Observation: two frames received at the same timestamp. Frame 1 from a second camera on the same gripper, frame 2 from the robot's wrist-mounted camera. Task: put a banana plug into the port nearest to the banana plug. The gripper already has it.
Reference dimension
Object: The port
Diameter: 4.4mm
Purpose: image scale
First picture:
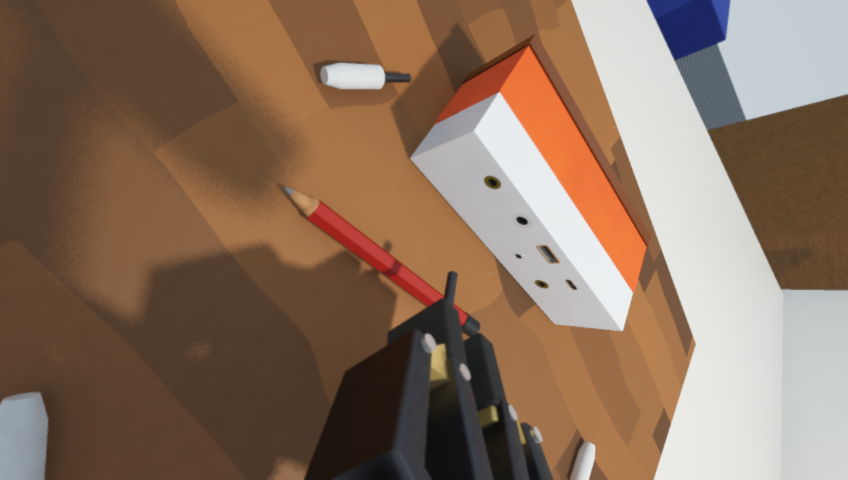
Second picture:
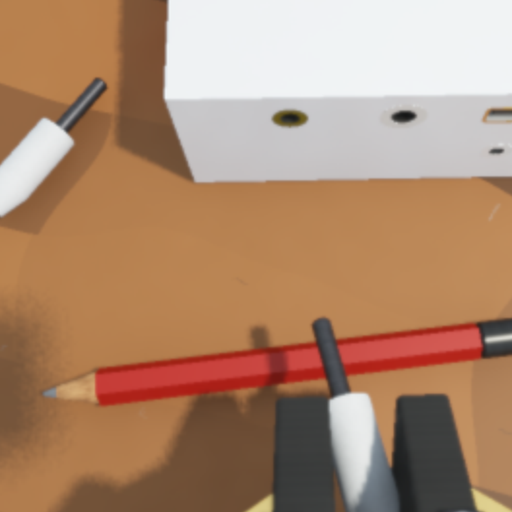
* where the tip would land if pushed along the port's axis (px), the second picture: (314, 121)
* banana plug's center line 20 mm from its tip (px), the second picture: (346, 414)
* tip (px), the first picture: (452, 272)
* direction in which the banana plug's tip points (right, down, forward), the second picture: [-0.25, -0.84, 0.49]
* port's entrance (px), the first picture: (492, 182)
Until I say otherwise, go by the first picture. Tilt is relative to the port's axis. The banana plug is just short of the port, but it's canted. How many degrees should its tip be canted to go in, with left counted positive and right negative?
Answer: -18°
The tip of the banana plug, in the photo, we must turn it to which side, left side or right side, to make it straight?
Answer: right
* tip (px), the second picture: (320, 320)
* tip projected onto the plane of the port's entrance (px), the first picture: (496, 191)
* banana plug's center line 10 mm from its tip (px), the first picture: (449, 296)
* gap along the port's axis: 45.0 mm
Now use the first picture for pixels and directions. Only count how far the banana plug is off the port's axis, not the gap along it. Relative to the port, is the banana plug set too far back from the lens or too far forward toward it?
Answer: Too far back from the lens, 4.1 mm.
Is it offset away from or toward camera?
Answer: Away
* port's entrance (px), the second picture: (290, 118)
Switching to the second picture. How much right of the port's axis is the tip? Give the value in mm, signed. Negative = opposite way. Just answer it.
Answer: +5.4
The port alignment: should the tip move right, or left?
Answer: left
